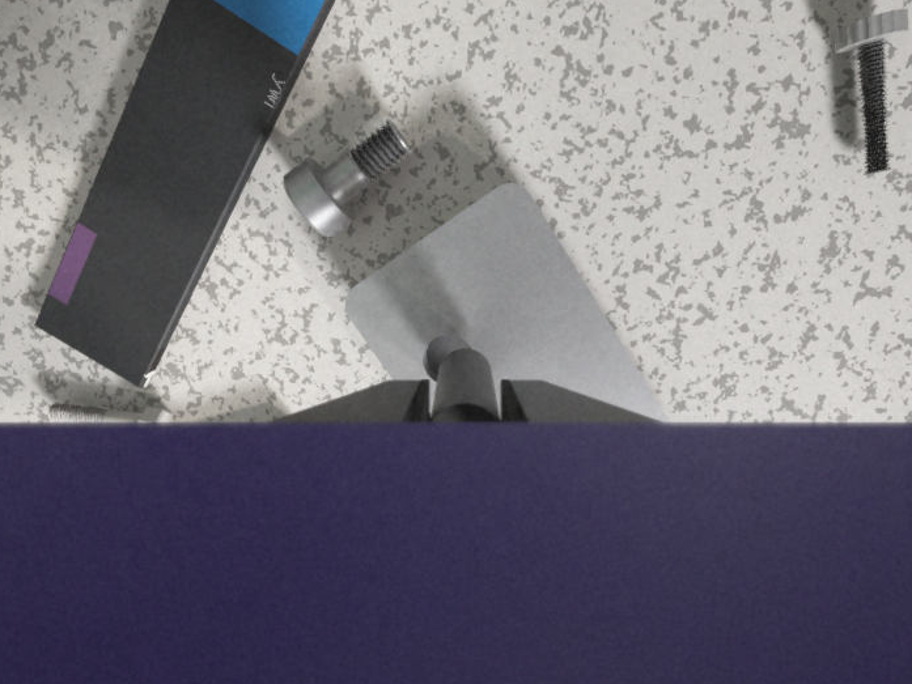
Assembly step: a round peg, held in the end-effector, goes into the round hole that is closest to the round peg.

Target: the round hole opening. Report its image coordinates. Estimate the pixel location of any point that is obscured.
x=448, y=360
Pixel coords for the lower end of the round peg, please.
x=465, y=374
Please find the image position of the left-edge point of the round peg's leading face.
x=438, y=374
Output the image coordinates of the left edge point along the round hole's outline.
x=422, y=360
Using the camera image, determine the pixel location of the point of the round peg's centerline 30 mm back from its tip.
x=465, y=410
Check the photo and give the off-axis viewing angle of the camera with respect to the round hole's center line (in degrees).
14°
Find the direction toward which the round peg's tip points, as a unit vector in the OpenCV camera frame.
[0.00, -0.27, 0.96]
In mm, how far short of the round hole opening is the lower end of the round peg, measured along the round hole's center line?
Hard to tell from nearly end-on: probably 0 to 14 mm. A side view would help.
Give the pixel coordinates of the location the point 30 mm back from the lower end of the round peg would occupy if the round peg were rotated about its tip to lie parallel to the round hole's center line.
x=454, y=410
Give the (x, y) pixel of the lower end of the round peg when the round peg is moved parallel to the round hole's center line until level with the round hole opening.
x=467, y=367
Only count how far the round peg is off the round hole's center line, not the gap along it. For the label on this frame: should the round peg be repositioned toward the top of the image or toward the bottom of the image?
Top
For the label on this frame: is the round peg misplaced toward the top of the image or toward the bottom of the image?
Bottom
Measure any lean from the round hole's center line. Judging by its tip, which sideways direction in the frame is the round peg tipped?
Left
